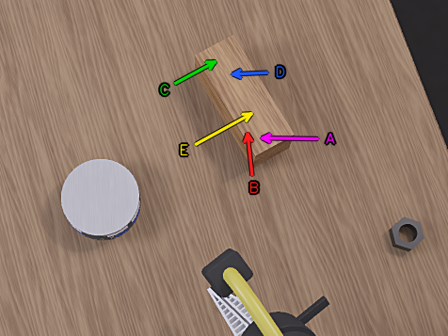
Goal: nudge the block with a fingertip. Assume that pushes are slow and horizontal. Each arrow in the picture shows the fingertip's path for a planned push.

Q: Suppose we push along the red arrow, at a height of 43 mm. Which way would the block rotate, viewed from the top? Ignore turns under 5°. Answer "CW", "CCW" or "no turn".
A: CCW
